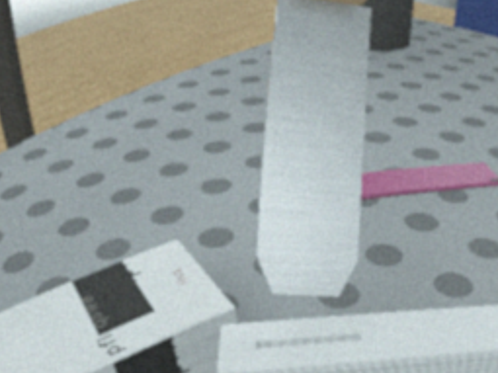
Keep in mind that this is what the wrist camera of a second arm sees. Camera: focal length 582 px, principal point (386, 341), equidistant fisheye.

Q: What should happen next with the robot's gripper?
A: Tilt the held putty knife's rear end 5° left and 24° toward the camera, pivoting on its tip. Twist it 6° clockwise, as seen from its rear end. Move the held putty knife 2.2 mm toward the camera. Then guide it straight in.
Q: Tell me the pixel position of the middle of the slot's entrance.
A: (308, 340)
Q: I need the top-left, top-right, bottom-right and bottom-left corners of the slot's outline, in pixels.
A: (255, 341), (359, 333), (362, 339), (255, 348)
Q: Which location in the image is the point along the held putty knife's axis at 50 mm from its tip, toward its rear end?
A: (318, 73)
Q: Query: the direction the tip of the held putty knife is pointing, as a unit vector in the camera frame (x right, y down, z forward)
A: [-0.04, 1.00, 0.06]
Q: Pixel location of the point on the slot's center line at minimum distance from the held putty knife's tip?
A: (306, 299)
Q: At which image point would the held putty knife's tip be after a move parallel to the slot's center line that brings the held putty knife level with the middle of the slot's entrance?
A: (307, 336)
